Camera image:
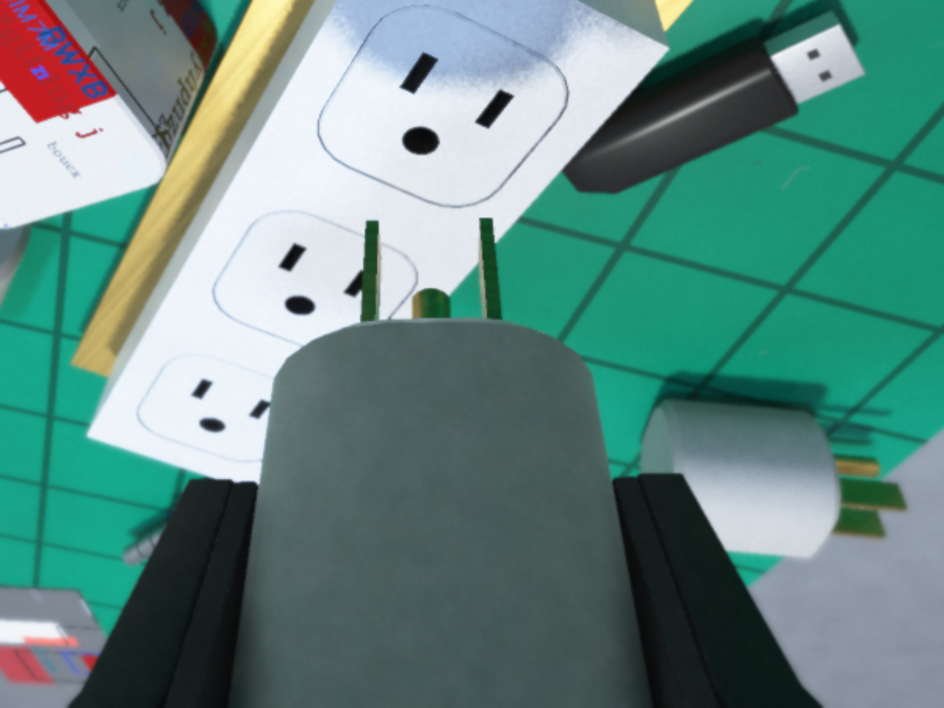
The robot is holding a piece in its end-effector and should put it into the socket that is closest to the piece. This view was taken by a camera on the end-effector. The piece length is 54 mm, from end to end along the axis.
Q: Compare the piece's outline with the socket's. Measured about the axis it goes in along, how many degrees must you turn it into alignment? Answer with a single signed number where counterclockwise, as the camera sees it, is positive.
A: -30 degrees
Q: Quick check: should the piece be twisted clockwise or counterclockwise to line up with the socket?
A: clockwise
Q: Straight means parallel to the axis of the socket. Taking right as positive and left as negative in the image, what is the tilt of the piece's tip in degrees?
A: -4°
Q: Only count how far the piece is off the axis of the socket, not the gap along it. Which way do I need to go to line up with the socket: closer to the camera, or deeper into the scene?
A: Deeper into the scene.
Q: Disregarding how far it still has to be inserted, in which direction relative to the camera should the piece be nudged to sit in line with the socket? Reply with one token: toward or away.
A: away
